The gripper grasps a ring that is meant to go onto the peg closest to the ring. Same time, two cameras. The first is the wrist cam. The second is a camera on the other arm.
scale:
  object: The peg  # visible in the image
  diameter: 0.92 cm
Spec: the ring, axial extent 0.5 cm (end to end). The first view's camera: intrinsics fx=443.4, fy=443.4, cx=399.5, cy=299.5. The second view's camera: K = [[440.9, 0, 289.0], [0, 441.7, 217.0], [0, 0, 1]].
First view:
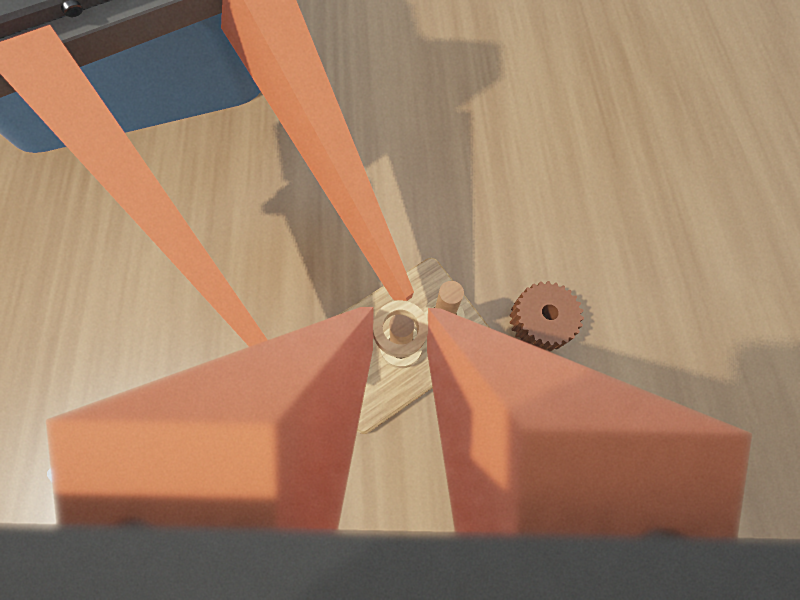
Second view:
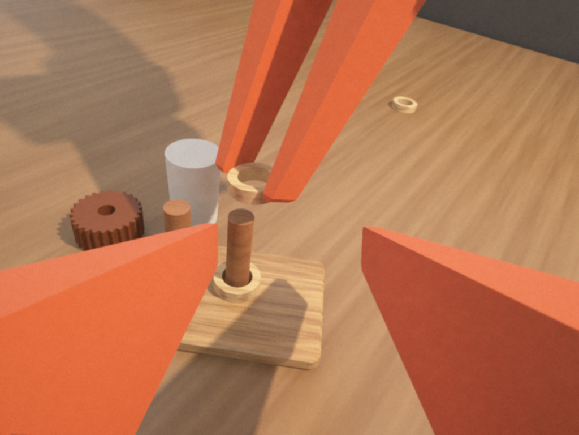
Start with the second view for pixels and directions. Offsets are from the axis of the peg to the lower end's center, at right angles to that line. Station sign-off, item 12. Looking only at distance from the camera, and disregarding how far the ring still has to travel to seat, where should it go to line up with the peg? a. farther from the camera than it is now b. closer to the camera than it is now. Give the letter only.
b
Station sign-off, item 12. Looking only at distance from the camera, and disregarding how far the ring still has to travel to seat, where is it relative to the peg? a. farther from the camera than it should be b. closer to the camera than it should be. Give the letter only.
a
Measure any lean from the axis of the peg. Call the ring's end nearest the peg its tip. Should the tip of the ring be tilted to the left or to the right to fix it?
The tip should be tilted to the left.
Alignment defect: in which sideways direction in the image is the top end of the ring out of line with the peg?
Left
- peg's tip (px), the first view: [401, 324]
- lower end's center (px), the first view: [399, 331]
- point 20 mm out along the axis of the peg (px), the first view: [402, 306]
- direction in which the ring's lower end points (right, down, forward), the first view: [-0.07, 0.34, 0.94]
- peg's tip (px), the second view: [241, 216]
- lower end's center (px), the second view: [254, 189]
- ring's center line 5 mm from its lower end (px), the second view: [255, 177]
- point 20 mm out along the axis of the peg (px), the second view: [244, 168]
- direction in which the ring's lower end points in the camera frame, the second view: [-0.07, 0.80, 0.60]
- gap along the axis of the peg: 9.6 mm
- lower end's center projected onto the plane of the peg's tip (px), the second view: [252, 211]
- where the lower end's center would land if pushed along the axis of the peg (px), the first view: [399, 338]
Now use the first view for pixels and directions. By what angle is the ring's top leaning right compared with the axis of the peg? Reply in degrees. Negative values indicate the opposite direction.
4
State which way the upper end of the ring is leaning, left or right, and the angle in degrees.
Right, 4 degrees
